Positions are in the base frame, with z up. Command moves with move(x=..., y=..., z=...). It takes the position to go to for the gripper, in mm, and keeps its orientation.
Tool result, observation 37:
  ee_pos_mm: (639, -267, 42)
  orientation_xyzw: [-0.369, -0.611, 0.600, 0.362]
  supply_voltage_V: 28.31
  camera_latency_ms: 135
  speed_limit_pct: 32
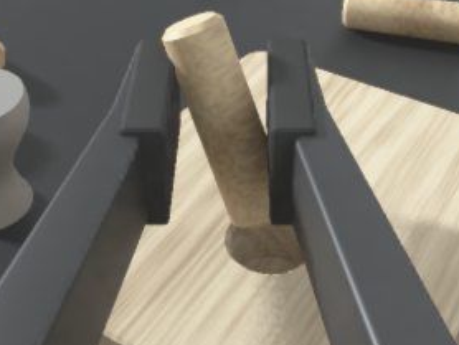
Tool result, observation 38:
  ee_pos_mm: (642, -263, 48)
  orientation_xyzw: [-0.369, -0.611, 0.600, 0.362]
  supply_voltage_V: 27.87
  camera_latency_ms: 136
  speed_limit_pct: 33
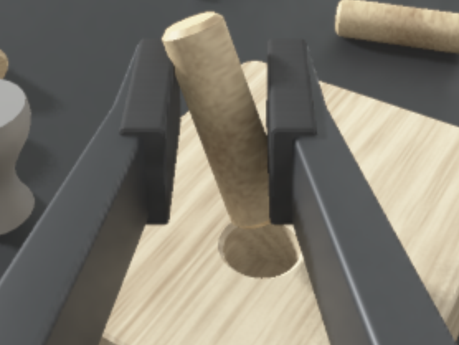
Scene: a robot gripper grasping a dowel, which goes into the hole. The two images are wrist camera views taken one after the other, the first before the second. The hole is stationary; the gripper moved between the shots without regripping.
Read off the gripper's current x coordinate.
642 mm

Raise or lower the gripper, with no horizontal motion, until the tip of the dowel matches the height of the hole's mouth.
move(x=642, y=-263, z=39)

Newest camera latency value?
136 ms
